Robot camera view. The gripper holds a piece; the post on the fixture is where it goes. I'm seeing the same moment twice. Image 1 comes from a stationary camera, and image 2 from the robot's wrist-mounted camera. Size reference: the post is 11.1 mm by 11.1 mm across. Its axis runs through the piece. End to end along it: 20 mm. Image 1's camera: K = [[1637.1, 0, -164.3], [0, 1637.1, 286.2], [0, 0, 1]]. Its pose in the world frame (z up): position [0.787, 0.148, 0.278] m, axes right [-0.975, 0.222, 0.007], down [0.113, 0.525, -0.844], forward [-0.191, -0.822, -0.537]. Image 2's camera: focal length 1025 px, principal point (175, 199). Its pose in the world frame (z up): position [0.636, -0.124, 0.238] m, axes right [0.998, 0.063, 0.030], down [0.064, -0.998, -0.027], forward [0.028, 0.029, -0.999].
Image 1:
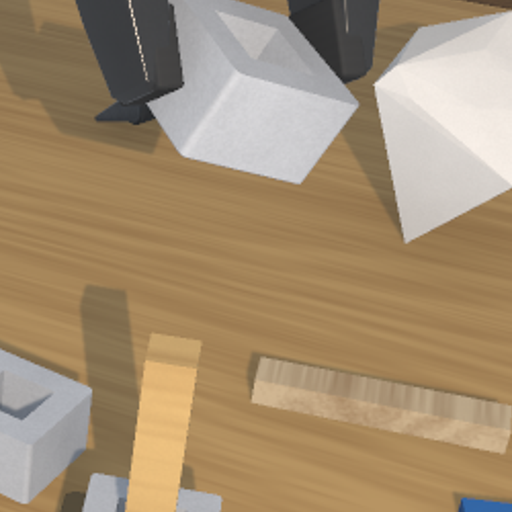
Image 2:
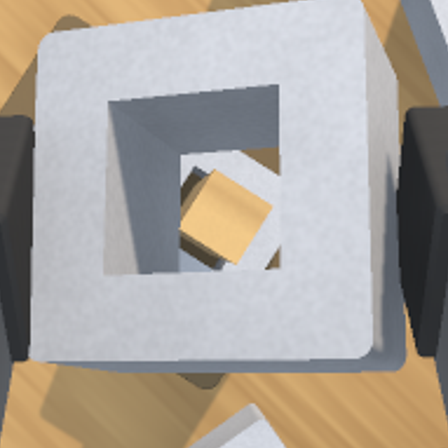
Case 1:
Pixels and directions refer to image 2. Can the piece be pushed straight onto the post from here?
No. Tilt the piece's back end 22° right and 11° down in the image, pivoting on its leading end. Roll it 33° clockwise, as seen from its back end. Then push it straight on.
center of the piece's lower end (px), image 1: (209, 123)
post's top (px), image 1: (173, 350)
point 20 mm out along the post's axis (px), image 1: (185, 272)
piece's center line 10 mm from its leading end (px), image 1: (236, 83)
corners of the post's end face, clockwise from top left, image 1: (151, 332), (202, 340), (197, 368), (145, 360)
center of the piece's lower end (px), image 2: (252, 223)
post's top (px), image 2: (225, 216)
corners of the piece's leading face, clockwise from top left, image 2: (119, 96), (397, 67), (407, 372), (112, 373)
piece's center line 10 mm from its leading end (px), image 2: (223, 203)
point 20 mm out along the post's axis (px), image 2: (236, 215)
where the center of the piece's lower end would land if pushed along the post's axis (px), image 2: (216, 224)
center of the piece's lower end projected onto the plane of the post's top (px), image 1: (177, 346)
